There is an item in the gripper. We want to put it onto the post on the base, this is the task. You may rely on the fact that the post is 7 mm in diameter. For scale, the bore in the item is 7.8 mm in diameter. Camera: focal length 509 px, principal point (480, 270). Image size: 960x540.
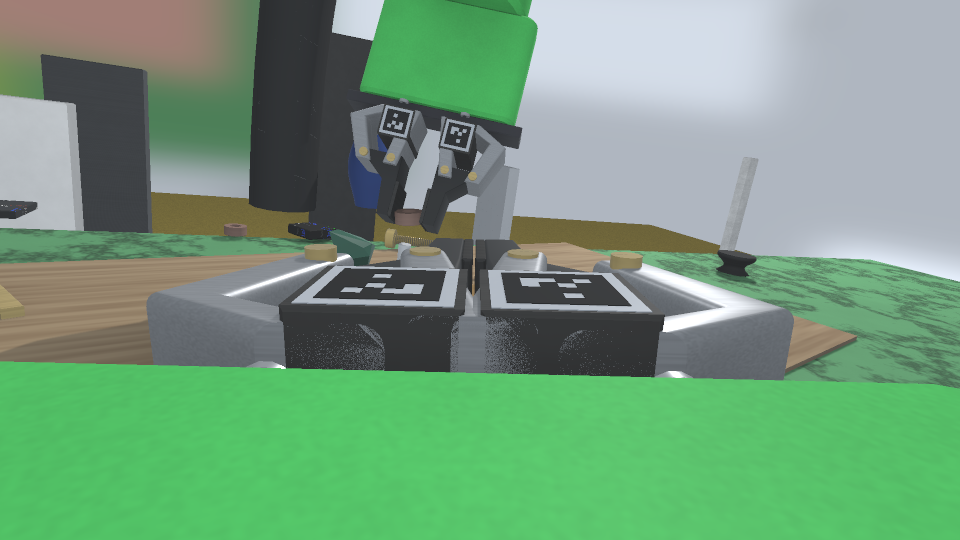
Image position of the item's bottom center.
(409, 223)
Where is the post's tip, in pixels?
(405, 243)
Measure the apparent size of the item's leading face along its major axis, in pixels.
29 px
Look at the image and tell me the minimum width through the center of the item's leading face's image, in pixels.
6 px
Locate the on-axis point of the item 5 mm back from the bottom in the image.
(409, 214)
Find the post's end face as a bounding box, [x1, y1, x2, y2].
[399, 242, 410, 245]
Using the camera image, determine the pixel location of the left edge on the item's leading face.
(395, 223)
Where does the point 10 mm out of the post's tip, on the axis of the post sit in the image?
(406, 226)
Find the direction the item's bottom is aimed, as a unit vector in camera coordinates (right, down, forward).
[-0.01, 0.96, 0.29]
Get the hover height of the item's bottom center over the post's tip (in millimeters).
12.2 mm
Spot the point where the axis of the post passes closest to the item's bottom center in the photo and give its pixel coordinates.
(407, 222)
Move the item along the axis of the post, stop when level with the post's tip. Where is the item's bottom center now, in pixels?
(407, 245)
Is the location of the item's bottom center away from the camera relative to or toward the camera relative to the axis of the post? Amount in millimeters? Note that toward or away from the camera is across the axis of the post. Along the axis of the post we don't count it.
Hard to tell from this view: probably between 5.0 mm toward and 6.0 mm away. A closer look or another angle would help.
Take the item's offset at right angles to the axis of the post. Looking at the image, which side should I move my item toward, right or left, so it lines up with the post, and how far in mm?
Left, 1.3 mm
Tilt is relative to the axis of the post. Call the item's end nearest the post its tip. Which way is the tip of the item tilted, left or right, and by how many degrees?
Right, 7 degrees
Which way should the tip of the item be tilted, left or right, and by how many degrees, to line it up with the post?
Left, 7 degrees
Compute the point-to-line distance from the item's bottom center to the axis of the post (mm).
2.4 mm
